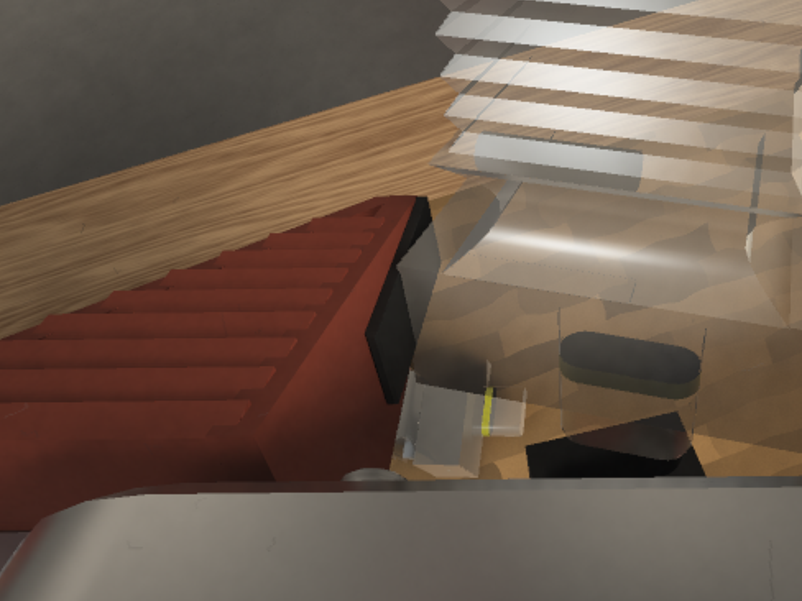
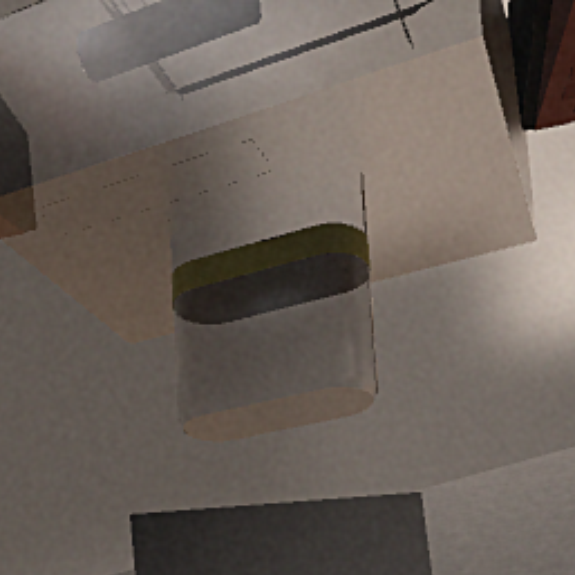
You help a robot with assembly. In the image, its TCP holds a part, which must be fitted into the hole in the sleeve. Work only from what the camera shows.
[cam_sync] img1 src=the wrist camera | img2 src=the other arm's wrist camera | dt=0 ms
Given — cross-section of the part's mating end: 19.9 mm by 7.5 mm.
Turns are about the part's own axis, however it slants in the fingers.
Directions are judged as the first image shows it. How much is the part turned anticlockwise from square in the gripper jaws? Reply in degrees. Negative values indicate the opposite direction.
-12
